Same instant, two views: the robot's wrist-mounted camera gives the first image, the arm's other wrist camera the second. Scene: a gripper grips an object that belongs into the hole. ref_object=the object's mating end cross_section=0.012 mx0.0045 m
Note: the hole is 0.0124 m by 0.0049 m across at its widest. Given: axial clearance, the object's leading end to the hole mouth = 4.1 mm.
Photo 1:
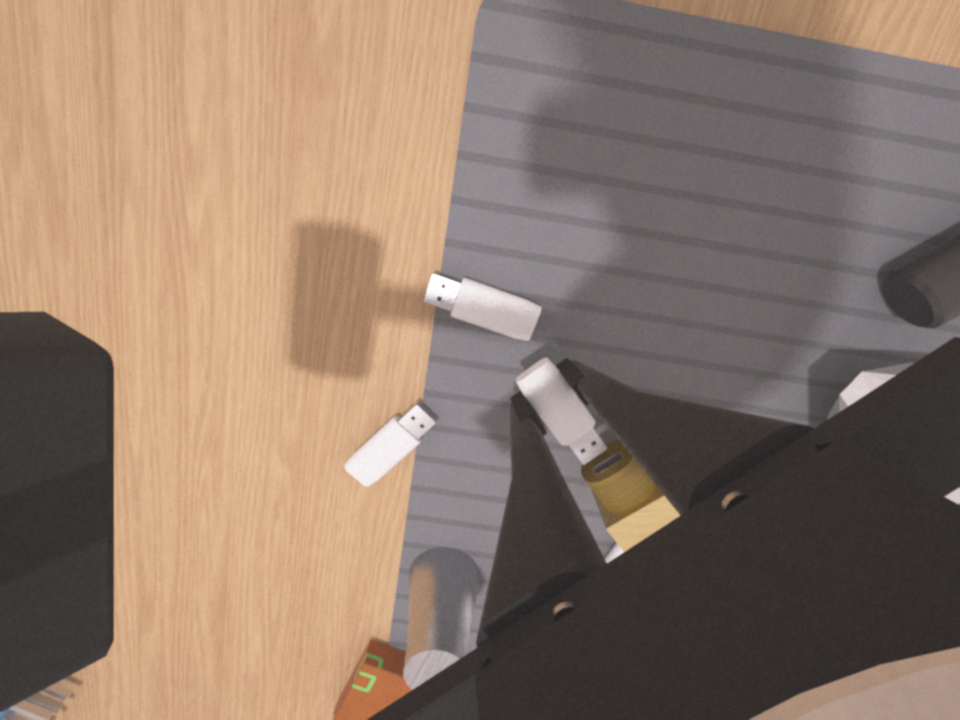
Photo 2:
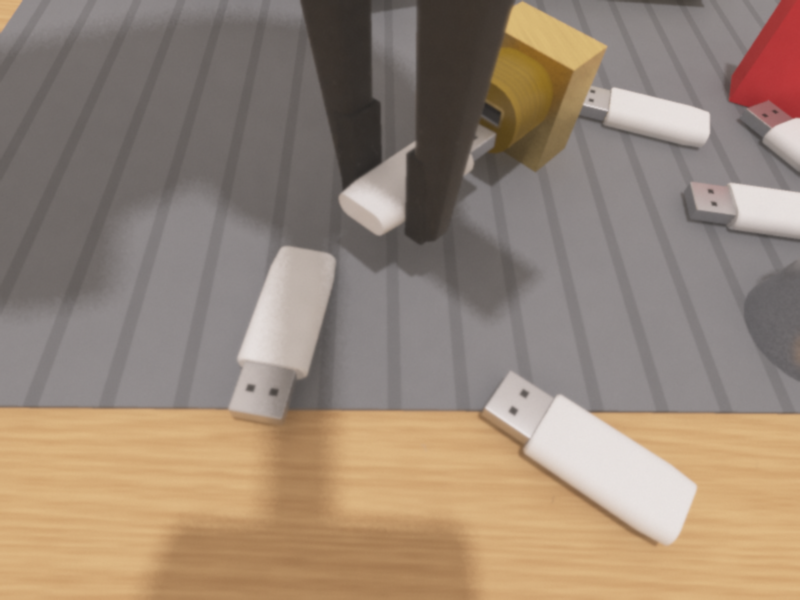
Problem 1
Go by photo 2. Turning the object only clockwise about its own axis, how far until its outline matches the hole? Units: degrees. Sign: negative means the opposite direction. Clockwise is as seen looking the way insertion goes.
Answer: +5

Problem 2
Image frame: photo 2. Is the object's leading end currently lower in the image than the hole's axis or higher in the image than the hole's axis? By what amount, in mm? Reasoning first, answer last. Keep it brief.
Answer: Tip at [478, 130], hole at [482, 108]
Gap along the axis ≈ 4.1 mm
Pushed straight in, it lands at [487, 124]
Its miss has a component of 15.8 px down in the image
Scale that way ≈ 3.64 px/mm
Offset = 15.8 / 3.64 = 4.3 mm
Answer: lower, 4.3 mm

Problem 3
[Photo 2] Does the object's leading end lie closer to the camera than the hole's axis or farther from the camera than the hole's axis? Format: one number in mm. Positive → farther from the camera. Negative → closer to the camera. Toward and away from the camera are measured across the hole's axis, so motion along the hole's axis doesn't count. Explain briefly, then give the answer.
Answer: Photo 2: tip at [478, 130], hole at [482, 108]
Photo 1: tip at [594, 454], hole at [607, 463]
Let g be the gap along the axis, d the offset away from photo 2's camera, and s the offset downward in photo 2
s ≈ 4.3 mm
In photo 2 it looks 4.1 mm out along the axis: 0.71 g + 0.7 d - 0.01 s = 4.1
In photo 1 it looks -2.2 mm across the axis (right is positive): 0.64 d - 0.77 s = -2.2
Solving: g = 4.1 mm, d = 1.7 mm
Answer: +1.7
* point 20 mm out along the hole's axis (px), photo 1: [580, 427]
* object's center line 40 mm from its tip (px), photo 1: [539, 380]
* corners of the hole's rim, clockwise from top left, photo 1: [592, 468], [618, 452], [622, 458], [595, 474]
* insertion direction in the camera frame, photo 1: [0.59, 0.77, 0.26]
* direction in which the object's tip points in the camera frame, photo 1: [0.59, 0.77, 0.26]
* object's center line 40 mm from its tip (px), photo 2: [377, 202]
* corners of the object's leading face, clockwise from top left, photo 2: [462, 114], [496, 133], [494, 146], [460, 128]
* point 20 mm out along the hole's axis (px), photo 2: [435, 140]
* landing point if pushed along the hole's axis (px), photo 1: [599, 461]

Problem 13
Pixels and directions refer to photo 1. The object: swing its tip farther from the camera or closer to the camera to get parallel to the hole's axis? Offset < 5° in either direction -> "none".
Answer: none
